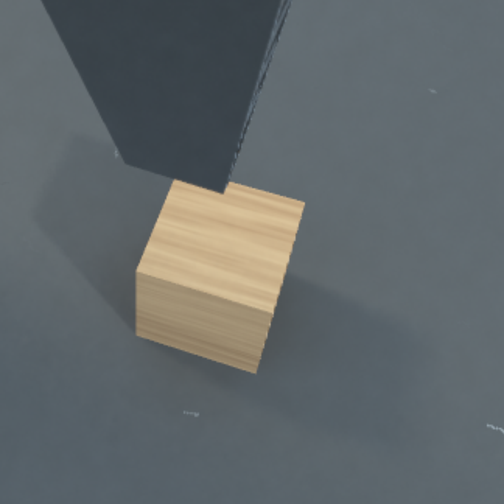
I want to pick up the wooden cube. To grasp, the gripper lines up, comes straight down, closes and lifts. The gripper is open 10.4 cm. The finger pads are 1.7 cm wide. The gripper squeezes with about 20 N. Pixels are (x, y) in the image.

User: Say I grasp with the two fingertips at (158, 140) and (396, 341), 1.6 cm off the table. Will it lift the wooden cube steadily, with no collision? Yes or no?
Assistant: No
